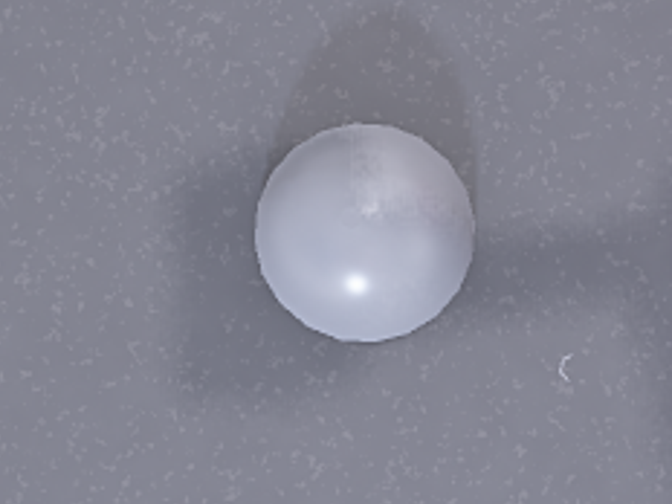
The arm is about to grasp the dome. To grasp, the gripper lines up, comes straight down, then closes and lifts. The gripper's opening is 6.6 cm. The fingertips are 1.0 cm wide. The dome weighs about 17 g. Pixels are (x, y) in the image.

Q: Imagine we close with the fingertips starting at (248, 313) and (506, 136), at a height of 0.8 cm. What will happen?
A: It's held firmly, and lifts cleanly.
